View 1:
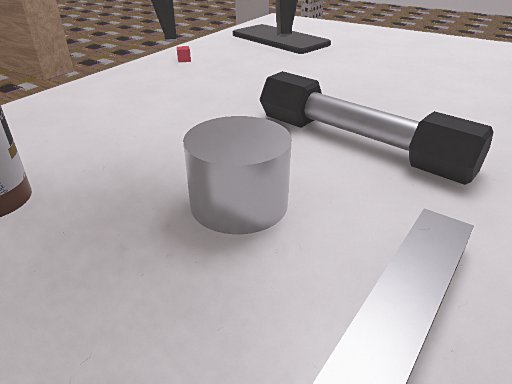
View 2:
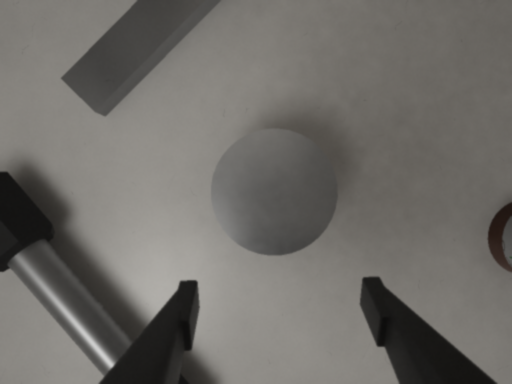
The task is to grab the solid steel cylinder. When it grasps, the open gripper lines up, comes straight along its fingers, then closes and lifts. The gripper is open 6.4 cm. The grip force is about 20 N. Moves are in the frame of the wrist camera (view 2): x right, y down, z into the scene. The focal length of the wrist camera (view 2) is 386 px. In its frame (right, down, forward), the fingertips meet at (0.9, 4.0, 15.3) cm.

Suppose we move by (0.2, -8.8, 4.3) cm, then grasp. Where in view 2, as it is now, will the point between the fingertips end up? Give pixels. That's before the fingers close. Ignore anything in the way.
(278, 97)

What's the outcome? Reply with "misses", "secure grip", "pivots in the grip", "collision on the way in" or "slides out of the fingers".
misses

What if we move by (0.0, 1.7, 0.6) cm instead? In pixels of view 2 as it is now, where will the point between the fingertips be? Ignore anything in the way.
(279, 330)

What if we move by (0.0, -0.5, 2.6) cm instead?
(276, 266)

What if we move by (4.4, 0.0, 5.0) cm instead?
(357, 267)

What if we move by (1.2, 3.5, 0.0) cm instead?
(311, 381)

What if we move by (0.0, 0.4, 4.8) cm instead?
(274, 275)

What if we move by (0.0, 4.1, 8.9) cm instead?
(271, 321)

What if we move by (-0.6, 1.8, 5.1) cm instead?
(263, 300)

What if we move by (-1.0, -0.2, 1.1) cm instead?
(255, 280)
